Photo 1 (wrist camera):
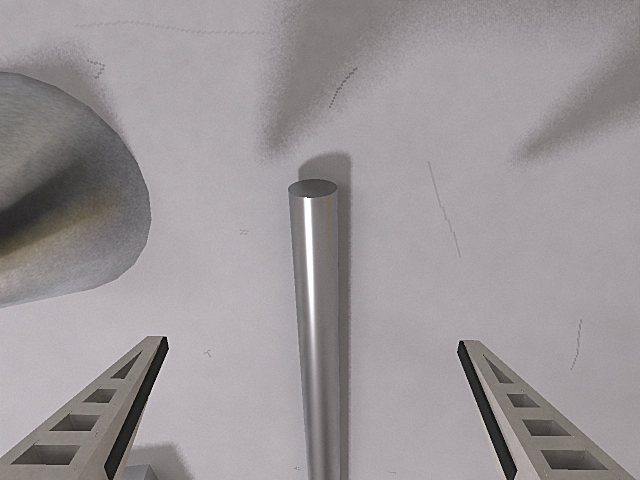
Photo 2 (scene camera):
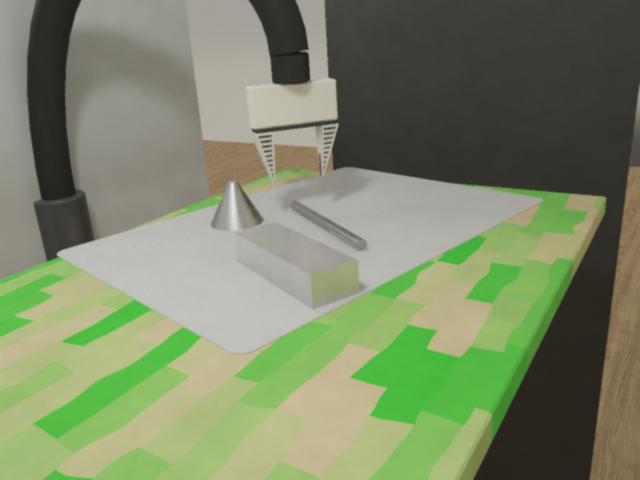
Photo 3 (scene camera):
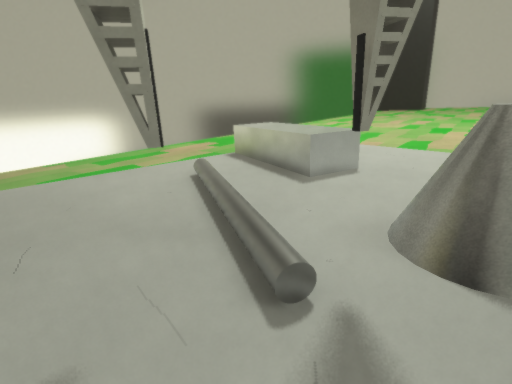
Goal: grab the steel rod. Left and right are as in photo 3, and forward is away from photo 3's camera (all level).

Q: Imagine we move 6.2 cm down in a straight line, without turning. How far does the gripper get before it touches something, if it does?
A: About 5.6 cm
